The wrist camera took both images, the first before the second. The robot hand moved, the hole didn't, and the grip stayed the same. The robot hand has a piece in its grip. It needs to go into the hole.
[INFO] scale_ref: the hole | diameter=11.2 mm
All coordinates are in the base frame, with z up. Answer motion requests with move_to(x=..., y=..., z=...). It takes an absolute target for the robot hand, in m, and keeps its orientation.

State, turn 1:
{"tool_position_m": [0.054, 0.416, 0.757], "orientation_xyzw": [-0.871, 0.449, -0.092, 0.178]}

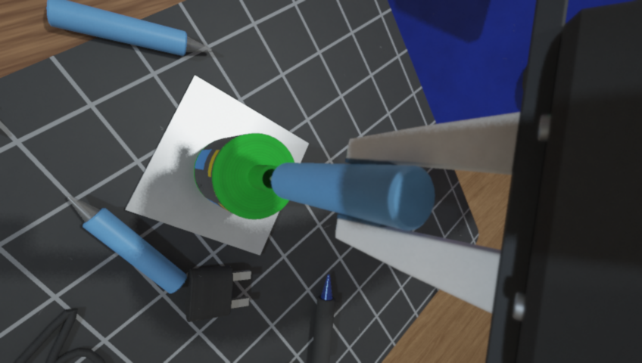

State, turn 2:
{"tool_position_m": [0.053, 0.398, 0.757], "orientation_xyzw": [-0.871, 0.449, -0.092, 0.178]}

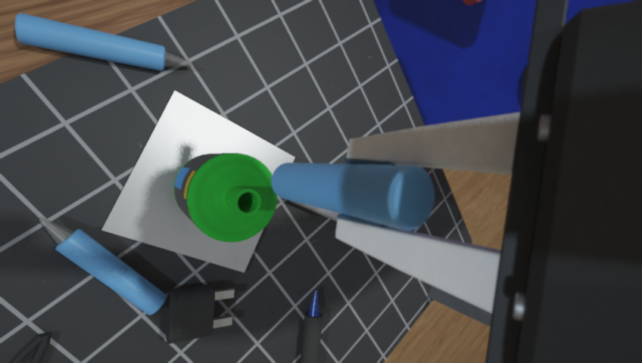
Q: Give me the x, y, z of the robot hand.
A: [0.053, 0.398, 0.757]
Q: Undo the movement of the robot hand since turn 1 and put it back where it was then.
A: move_to(x=0.054, y=0.416, z=0.757)
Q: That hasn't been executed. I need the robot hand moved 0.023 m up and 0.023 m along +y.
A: move_to(x=0.053, y=0.421, z=0.780)
